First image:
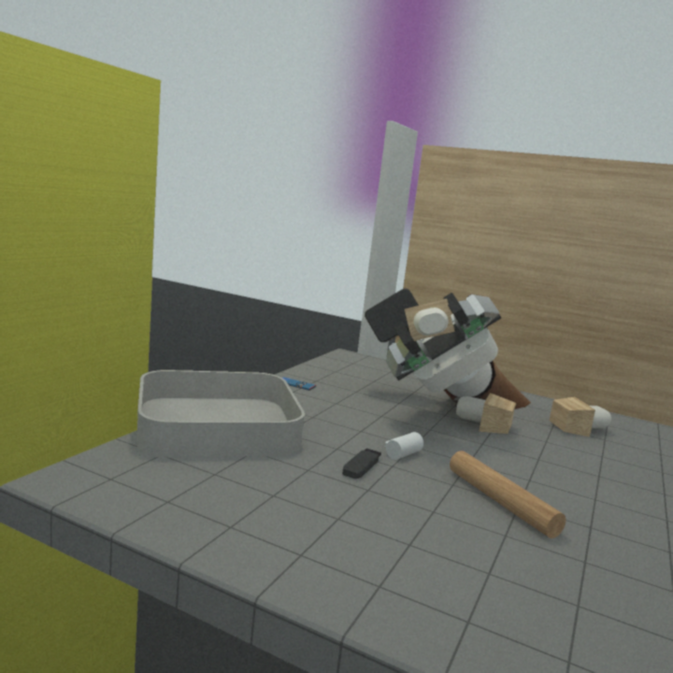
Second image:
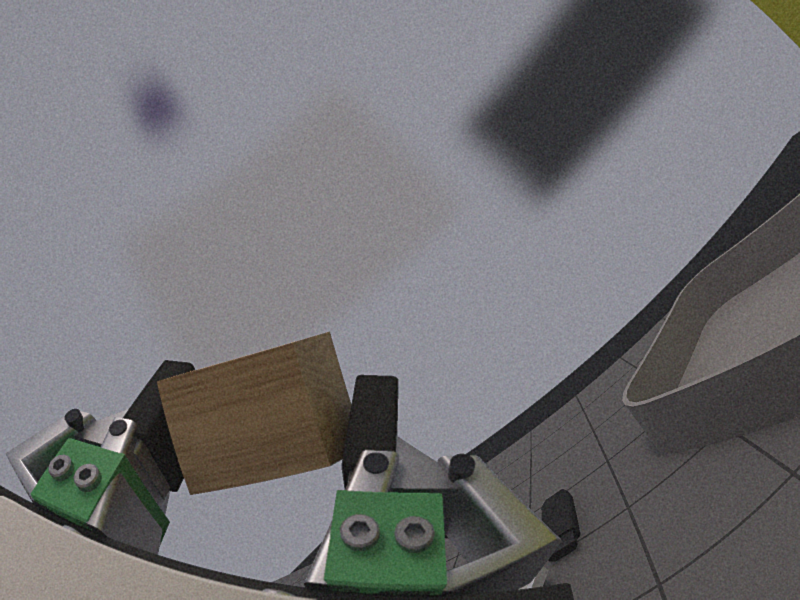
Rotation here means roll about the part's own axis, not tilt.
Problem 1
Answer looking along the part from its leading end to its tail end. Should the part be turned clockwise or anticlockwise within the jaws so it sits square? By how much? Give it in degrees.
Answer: 18.6° anticlockwise
